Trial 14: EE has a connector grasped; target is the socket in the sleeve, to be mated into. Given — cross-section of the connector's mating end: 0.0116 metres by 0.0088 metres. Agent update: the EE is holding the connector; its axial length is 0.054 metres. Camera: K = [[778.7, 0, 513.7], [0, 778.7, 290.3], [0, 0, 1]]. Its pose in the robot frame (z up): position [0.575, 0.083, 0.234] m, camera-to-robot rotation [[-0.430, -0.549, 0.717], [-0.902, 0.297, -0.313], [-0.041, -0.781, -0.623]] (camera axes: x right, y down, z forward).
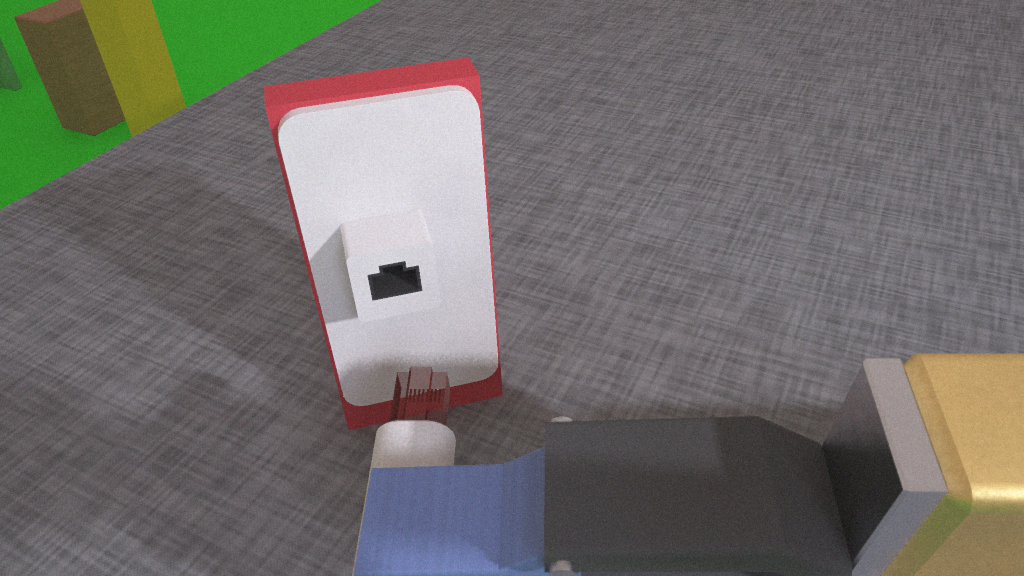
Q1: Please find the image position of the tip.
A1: [424, 379]
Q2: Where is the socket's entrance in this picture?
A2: [395, 283]
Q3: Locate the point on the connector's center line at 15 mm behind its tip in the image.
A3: [416, 435]
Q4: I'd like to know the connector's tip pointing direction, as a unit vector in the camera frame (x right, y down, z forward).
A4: [0.03, -0.75, 0.66]
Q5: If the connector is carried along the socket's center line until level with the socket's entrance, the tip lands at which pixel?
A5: [400, 284]
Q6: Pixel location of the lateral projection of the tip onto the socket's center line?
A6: [418, 378]
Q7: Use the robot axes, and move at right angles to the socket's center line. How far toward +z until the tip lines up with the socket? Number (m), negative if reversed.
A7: 0.0008
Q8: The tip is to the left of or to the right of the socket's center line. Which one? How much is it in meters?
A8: 0.0011 m right
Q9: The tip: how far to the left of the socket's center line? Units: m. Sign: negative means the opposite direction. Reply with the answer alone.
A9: -0.0011
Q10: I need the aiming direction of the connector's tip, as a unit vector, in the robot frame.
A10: [0.87, -0.46, 0.18]
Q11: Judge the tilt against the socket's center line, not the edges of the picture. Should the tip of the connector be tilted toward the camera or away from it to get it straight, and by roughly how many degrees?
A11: Away from the camera, 9.7°
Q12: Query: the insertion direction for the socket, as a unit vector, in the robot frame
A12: [0.98, -0.18, 0.00]
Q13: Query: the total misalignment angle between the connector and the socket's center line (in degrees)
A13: 20.1
